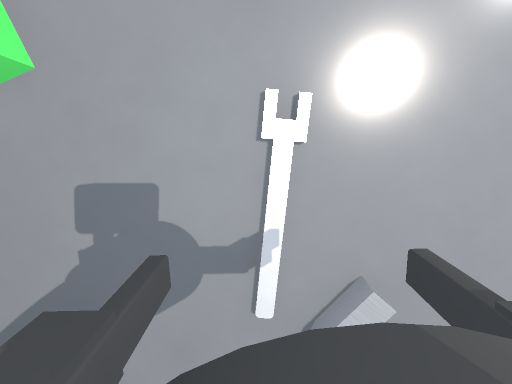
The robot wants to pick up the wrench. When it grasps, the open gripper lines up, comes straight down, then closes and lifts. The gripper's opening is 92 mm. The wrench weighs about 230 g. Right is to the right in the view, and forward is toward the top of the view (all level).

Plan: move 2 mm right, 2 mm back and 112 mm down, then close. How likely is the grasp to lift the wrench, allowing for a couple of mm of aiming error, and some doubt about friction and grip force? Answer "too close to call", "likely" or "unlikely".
too close to call

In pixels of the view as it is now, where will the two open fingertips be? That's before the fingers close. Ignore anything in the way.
[216, 206] and [333, 203]

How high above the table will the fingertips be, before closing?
7 mm

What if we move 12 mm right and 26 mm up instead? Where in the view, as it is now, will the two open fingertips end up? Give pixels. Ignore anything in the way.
[183, 312] and [493, 305]

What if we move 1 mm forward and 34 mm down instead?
[190, 239] and [371, 234]

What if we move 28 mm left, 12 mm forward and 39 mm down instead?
[139, 214] and [315, 209]

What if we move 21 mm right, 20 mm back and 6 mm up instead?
[221, 328] and [463, 322]

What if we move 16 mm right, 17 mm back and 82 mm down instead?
[230, 237] and [364, 234]

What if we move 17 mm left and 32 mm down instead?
[156, 241] and [338, 236]
